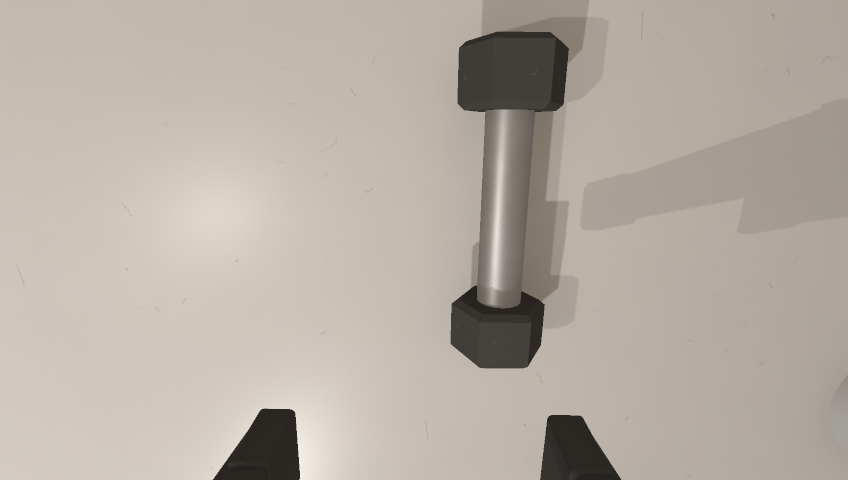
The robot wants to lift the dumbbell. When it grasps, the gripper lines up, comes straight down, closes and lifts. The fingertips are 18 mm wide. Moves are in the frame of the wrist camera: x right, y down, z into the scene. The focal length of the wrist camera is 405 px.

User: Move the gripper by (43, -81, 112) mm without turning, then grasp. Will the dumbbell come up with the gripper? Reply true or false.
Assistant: true
